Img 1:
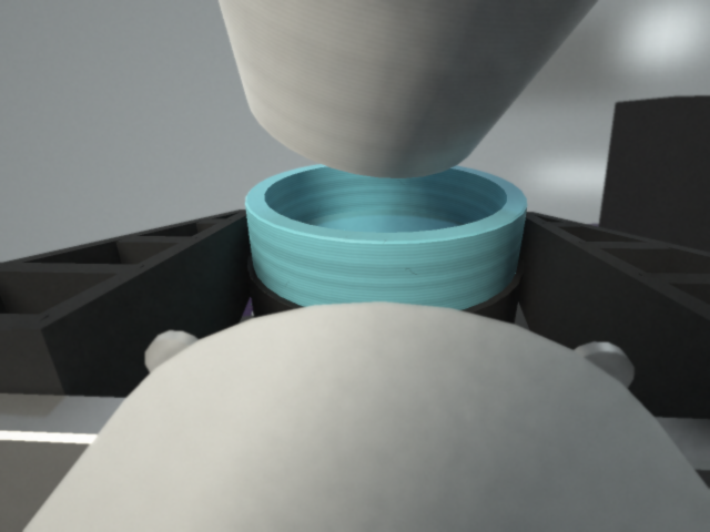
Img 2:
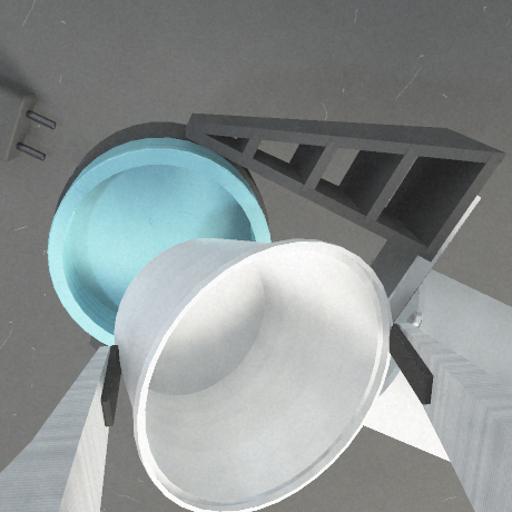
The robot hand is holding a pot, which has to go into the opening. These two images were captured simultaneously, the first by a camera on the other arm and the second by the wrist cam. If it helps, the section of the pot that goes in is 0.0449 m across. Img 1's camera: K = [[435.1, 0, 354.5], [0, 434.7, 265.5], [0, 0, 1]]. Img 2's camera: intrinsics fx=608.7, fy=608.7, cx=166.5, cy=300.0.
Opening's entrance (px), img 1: [383, 189]
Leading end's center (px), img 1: [366, 100]
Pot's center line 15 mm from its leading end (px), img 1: [384, 18]
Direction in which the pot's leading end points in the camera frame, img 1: [-0.17, 0.62, 0.77]
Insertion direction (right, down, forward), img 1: [0.01, 0.90, 0.44]
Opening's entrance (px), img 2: [159, 261]
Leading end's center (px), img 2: [194, 320]
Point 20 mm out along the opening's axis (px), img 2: [157, 290]
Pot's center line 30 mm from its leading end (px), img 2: [259, 373]
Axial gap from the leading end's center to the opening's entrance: 20.8 mm
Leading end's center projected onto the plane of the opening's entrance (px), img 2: [192, 288]
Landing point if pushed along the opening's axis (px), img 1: [366, 204]
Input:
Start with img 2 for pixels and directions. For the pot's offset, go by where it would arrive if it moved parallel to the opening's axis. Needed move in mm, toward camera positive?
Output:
8.3 mm
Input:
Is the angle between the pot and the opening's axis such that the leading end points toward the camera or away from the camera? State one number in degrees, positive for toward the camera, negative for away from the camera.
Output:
-1
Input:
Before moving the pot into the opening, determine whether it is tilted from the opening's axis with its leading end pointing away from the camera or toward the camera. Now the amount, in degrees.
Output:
Away, 1°
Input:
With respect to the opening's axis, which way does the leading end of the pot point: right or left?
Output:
Left
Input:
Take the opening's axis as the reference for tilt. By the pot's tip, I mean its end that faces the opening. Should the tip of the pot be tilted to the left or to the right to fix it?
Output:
The tip should be tilted to the right.
